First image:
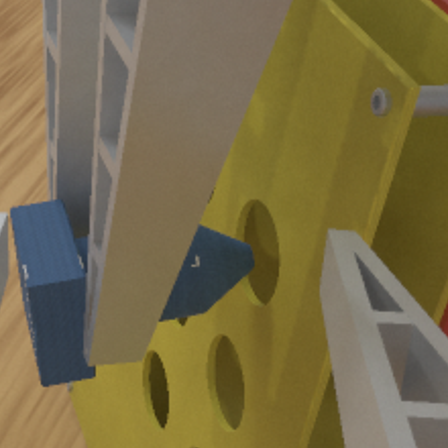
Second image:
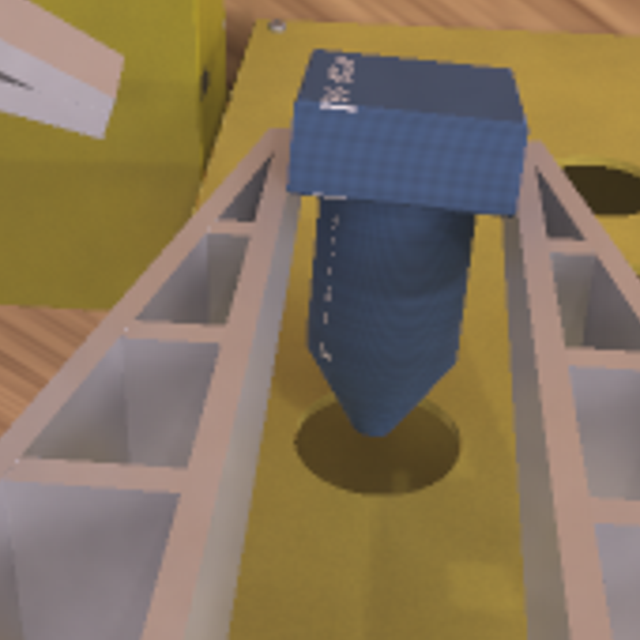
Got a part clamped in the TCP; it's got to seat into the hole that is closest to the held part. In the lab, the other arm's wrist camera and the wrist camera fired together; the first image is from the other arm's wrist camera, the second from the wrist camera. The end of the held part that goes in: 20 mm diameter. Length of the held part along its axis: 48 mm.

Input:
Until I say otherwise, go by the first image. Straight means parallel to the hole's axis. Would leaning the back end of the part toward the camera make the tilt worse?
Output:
No
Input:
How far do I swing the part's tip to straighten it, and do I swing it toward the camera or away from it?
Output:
9°, away from the camera
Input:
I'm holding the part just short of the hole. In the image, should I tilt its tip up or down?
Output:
Down
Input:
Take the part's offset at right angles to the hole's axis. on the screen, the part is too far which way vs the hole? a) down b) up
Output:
a
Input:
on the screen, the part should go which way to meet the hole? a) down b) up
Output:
b
